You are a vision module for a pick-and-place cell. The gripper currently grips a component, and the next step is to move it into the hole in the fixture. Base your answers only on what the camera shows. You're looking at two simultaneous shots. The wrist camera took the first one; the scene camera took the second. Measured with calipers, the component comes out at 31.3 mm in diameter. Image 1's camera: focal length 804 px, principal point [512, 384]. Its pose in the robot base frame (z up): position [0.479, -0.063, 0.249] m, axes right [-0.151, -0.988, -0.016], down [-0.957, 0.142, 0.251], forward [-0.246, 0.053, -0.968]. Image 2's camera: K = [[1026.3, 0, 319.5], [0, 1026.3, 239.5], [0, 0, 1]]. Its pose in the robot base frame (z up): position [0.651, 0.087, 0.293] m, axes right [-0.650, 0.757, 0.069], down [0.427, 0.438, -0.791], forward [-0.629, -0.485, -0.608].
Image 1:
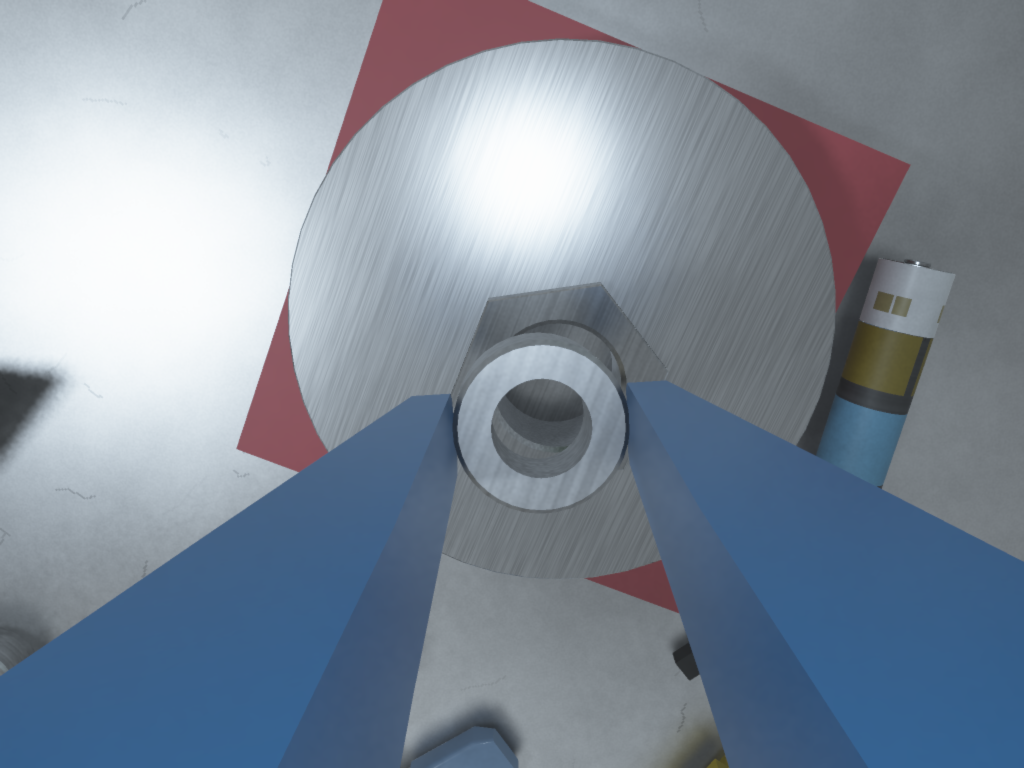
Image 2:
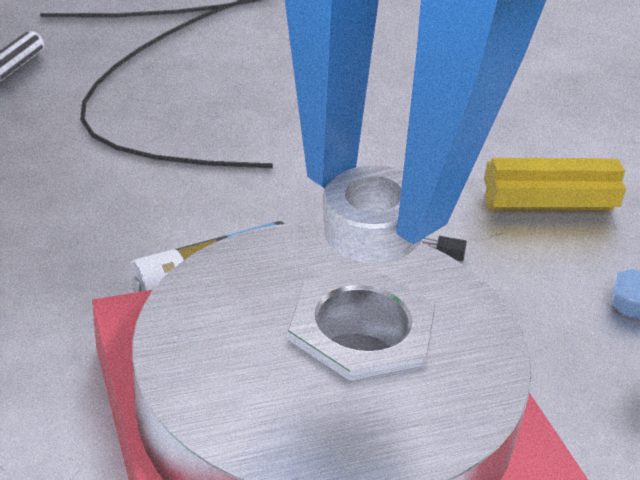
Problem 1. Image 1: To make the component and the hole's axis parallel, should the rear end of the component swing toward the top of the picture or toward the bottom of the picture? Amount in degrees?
6.0° down
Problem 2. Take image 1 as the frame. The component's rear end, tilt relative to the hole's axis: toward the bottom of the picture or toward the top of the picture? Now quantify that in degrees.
6.0° up
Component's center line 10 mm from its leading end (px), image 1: [540, 423]
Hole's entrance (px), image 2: [363, 316]
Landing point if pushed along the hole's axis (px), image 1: [534, 362]
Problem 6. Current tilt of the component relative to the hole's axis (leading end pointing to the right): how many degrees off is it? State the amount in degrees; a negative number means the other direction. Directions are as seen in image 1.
-2.0
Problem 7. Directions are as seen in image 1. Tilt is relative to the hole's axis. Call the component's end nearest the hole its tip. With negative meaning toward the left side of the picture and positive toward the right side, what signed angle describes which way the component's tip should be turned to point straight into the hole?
+2.0°
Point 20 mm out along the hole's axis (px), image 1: [561, 410]
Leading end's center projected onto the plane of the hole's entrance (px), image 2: [360, 333]
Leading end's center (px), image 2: [373, 230]
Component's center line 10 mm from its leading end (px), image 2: [373, 205]
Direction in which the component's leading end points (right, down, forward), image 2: [0.03, 0.77, 0.64]
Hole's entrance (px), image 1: [557, 387]
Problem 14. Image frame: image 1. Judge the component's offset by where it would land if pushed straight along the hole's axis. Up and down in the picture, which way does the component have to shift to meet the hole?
Down
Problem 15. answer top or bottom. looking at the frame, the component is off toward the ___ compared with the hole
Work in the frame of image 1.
top
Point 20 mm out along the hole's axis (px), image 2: [369, 272]
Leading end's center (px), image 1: [537, 413]
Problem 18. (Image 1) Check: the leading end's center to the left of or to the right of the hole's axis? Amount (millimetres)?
5.6 mm left
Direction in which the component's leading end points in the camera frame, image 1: [-0.02, -0.15, 0.99]
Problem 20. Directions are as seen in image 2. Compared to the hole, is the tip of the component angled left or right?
Right.
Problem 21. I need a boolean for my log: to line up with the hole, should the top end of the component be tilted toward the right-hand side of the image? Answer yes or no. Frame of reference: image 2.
yes
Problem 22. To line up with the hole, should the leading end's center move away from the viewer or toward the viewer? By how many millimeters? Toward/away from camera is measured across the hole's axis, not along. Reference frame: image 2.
8.6 mm away
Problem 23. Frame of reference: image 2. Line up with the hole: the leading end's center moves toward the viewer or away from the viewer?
Away
